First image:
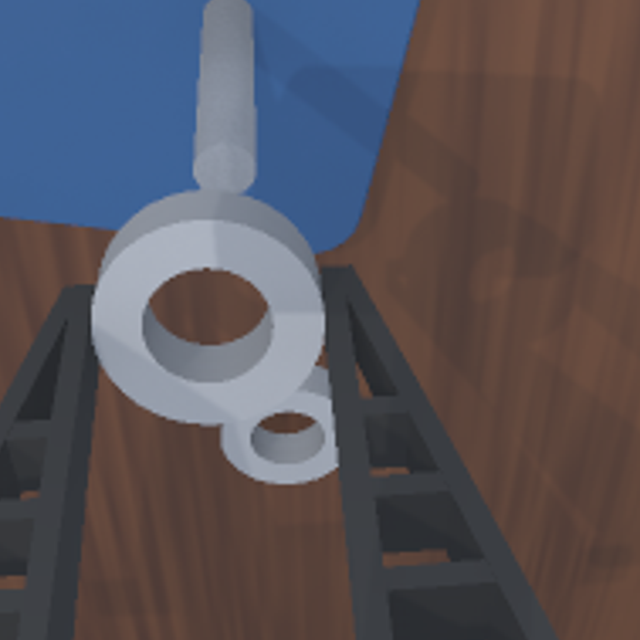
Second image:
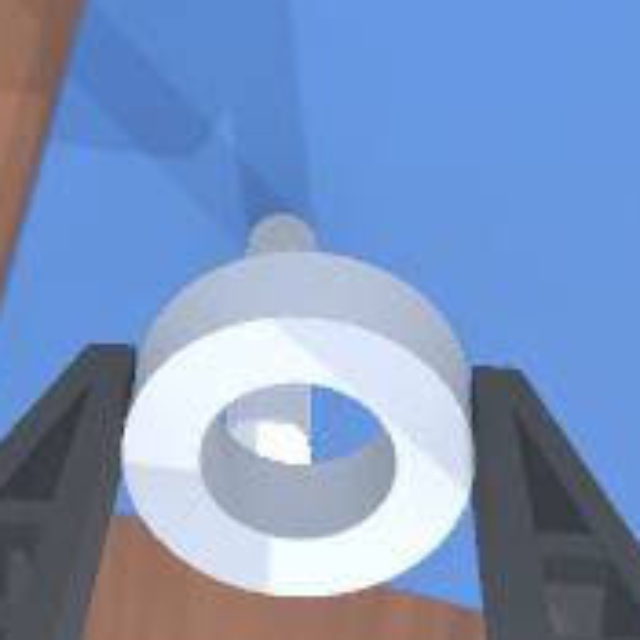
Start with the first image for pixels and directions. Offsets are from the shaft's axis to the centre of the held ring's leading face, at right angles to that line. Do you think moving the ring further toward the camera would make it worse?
No
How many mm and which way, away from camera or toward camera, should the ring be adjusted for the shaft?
13.6 mm toward the camera.
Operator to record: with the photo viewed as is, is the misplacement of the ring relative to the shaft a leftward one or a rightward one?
Leftward
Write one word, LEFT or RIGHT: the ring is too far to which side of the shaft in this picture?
LEFT
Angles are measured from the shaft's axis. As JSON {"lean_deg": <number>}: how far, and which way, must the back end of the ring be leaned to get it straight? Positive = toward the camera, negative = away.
{"lean_deg": -10.4}
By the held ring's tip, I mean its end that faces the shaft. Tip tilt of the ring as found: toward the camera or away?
As found, the tip is tilted 10.4° away from the camera.
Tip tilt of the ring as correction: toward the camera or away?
As correction, the tip should be tilted 10.4° toward the camera.
